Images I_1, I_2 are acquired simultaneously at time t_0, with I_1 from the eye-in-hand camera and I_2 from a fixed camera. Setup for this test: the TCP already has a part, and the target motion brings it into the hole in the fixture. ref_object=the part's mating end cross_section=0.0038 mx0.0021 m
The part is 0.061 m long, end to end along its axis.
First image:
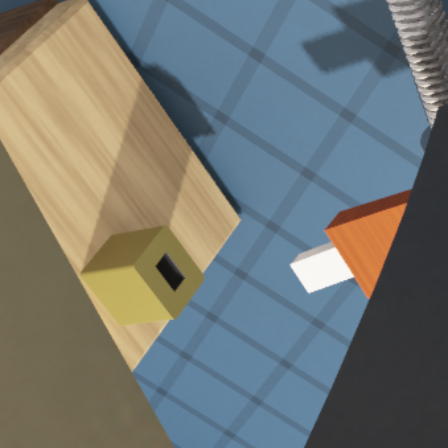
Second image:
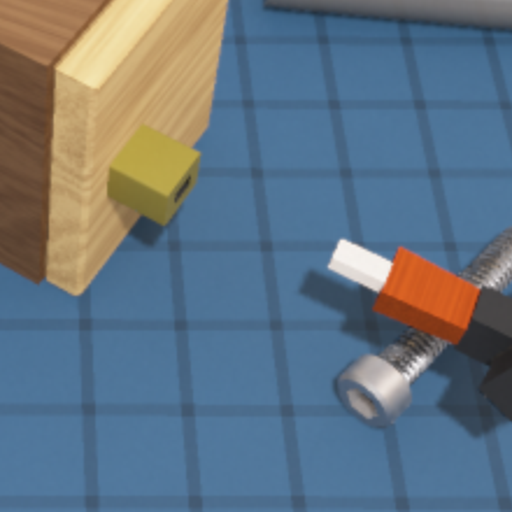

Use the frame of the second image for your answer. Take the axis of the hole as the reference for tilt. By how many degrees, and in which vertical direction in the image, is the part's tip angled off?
2° down

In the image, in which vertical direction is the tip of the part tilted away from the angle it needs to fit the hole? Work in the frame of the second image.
Down

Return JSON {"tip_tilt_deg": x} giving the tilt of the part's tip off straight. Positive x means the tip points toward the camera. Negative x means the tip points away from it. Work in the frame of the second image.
{"tip_tilt_deg": 10}

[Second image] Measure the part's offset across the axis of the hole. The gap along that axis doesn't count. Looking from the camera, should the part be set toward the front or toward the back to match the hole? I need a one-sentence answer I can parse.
It should be set toward the back.

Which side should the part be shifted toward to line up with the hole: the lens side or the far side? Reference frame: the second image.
the far side

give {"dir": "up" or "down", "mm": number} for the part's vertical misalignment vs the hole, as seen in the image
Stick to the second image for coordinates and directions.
{"dir": "up", "mm": 1.7}

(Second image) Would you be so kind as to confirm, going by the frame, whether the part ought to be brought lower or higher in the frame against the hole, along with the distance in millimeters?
Lower, 1.7 mm

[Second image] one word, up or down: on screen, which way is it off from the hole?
up
